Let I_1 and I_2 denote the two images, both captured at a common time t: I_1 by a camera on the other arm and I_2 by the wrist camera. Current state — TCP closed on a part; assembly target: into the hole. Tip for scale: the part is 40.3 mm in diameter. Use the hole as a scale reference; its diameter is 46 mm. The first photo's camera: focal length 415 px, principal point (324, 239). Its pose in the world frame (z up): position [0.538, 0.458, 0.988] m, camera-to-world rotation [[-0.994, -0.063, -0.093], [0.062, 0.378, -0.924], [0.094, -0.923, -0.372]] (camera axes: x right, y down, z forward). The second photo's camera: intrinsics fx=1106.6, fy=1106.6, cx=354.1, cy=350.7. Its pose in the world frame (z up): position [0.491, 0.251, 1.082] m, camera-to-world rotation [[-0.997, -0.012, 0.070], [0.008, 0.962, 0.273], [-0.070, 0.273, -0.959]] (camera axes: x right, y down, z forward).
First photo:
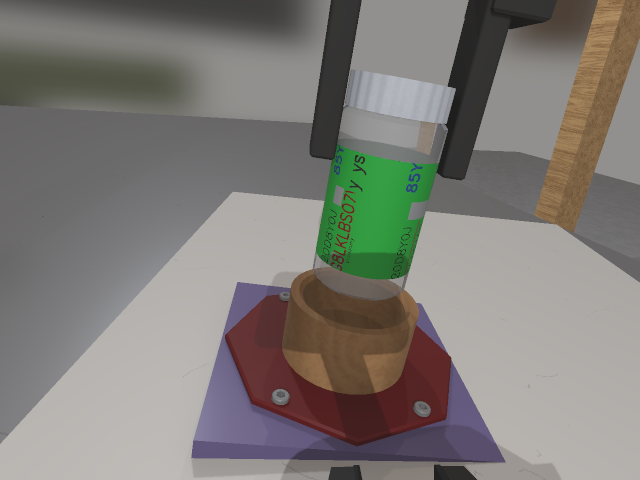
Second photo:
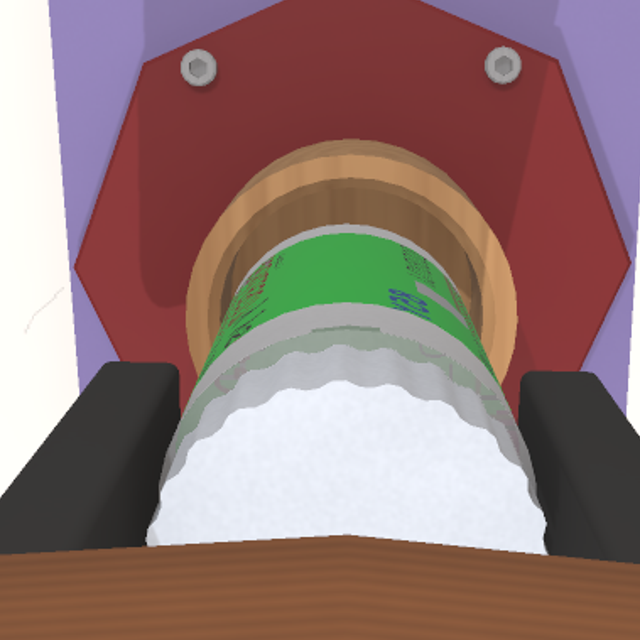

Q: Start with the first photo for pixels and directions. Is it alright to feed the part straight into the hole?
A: Yes. It's lined up and straight, so slide it straight in.
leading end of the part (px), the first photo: (357, 278)
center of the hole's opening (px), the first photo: (354, 296)
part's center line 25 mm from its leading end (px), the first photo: (369, 224)
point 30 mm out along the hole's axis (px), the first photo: (368, 234)
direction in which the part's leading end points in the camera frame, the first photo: [-0.17, 0.92, 0.36]
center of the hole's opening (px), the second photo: (351, 322)
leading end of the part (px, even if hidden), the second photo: (347, 343)
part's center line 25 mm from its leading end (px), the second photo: (347, 389)
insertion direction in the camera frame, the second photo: [0.00, -0.27, 0.96]
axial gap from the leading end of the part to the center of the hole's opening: 9.5 mm
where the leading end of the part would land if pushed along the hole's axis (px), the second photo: (347, 328)
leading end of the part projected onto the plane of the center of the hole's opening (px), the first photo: (353, 297)
